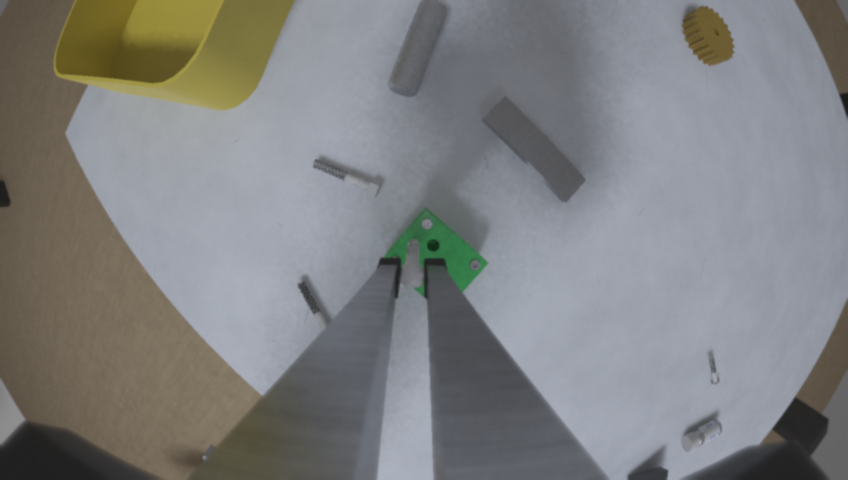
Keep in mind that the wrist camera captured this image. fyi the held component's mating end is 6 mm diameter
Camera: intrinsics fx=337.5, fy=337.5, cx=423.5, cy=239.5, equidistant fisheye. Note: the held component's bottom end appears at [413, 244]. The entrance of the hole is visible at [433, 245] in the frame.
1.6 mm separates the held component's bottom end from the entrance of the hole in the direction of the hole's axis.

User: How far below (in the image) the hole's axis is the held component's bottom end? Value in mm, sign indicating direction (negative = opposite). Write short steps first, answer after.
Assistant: Tip at [413, 244], hole at [433, 245]
Gap along the axis ≈ 1.6 mm
Pushed straight in, it lands at [413, 244]
Its miss has a component of 1.3 px up in the image
Scale that way ≈ 1.88 px/mm
Offset = 1.3 / 1.88 = 0.7 mm
Answer: -0.7
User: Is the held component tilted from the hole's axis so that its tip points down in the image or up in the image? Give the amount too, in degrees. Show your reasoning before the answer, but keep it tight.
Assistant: Tip at [413, 244]
30 mm back along its center line: [412, 265]
If it were straight, that would be at [411, 255]
The difference has a component of 10.6 px down in the image
At about 2.25 px/mm, that's 10.6 / 2.25 = 4.7 mm
Its back end leans asin(4.7 / 30) = 9° that way, so its tip points up in the image
Answer: 9° up
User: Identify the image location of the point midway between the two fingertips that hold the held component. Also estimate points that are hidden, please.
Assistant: [412, 266]
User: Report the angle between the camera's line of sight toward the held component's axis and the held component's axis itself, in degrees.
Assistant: 18
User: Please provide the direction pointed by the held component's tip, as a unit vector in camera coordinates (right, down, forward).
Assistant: [-0.01, -0.30, 0.95]
